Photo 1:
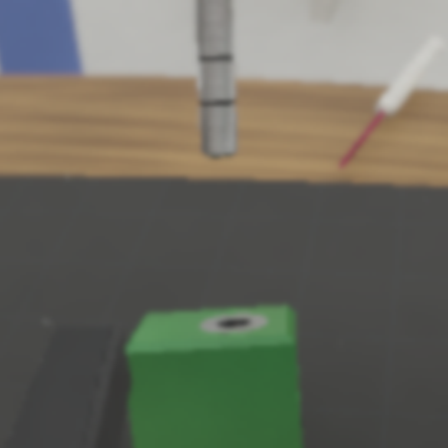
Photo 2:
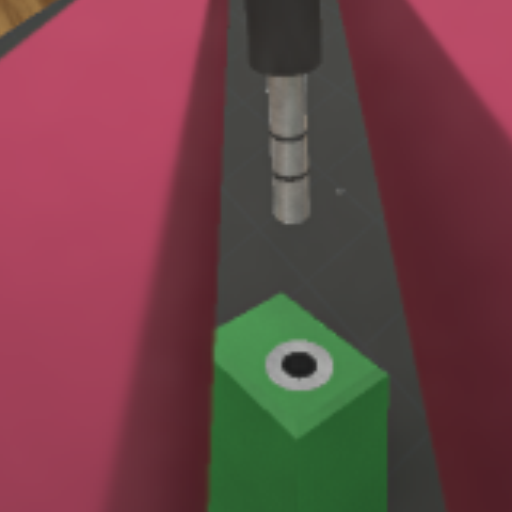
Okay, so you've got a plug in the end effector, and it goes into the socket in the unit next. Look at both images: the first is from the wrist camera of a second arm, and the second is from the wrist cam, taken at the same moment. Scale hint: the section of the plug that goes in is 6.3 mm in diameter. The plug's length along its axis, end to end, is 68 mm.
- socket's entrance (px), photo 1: (233, 323)
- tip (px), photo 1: (219, 156)
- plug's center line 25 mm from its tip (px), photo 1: (214, 11)
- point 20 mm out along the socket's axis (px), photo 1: (225, 212)
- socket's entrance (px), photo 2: (299, 364)
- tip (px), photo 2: (292, 216)
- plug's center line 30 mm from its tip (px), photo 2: (285, 60)
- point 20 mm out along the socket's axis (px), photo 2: (298, 266)
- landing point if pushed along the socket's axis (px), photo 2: (294, 366)
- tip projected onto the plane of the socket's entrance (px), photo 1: (231, 324)
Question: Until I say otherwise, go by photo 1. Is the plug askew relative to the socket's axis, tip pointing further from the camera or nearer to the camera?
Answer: further
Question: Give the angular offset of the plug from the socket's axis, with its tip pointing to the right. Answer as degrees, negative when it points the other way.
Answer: -1
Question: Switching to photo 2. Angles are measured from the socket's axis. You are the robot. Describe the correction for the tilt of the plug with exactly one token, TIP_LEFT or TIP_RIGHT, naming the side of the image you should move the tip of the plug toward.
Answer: TIP_LEFT
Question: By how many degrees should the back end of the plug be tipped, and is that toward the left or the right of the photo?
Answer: 2°, toward the right.
